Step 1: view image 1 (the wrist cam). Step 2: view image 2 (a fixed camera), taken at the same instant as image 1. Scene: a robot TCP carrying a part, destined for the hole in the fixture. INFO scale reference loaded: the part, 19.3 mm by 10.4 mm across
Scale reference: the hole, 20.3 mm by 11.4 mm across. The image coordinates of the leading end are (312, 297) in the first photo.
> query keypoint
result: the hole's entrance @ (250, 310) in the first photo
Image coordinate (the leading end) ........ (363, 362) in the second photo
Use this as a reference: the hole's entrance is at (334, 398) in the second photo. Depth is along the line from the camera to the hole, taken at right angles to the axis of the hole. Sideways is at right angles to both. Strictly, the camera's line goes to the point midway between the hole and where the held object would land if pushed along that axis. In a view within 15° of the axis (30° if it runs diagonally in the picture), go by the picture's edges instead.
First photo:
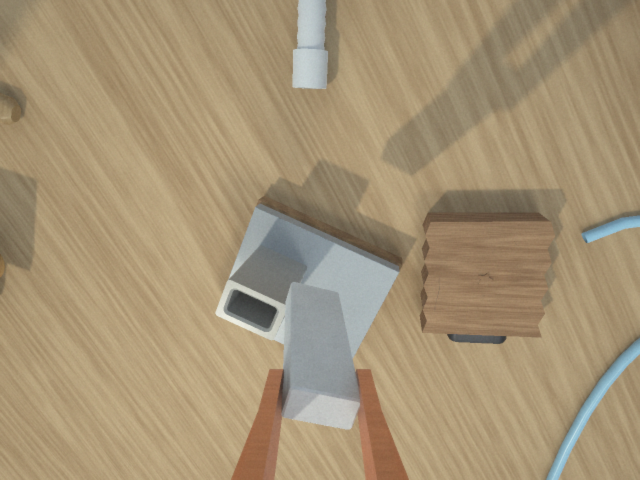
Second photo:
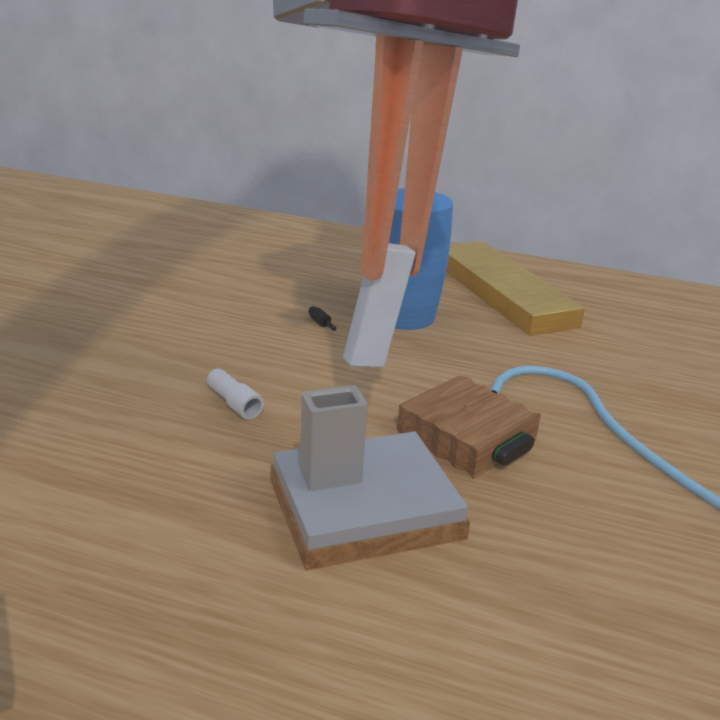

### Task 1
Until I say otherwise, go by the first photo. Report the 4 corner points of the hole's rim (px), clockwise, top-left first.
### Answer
(233, 289), (277, 309), (268, 331), (224, 311)
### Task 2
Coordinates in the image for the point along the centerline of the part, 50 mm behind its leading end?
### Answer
(319, 382)
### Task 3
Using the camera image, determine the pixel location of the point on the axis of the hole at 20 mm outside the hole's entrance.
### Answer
(234, 335)
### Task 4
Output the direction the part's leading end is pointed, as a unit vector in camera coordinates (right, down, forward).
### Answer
[-0.06, -0.35, 0.94]
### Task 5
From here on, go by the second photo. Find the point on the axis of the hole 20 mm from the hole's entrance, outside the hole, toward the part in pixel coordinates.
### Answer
(336, 360)
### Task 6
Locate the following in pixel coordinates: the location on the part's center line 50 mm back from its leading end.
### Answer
(388, 267)
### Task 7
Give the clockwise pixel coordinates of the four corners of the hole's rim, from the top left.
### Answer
(310, 394), (351, 389), (358, 401), (317, 407)
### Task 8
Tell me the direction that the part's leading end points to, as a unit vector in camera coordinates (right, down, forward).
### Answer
[-0.24, 0.90, 0.36]
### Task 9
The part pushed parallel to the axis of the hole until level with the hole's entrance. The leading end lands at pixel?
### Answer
(362, 372)
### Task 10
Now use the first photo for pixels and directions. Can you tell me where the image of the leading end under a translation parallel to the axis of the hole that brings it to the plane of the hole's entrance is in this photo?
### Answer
(314, 291)
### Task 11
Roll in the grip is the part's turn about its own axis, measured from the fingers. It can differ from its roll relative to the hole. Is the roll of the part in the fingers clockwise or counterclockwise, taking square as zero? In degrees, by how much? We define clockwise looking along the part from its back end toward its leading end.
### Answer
clockwise, 16.6 deg
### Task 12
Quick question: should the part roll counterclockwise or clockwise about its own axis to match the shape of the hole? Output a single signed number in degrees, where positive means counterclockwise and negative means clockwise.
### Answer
-6.1
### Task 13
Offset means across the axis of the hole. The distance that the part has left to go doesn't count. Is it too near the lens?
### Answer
Yes
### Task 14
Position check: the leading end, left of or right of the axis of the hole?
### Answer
right
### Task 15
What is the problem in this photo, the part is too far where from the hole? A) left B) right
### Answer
B
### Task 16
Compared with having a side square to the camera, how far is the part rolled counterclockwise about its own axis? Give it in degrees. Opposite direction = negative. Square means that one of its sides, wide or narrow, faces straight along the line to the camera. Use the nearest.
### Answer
-20.6
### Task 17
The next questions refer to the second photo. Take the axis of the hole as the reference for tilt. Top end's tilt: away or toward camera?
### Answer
away
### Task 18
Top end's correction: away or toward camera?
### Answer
toward
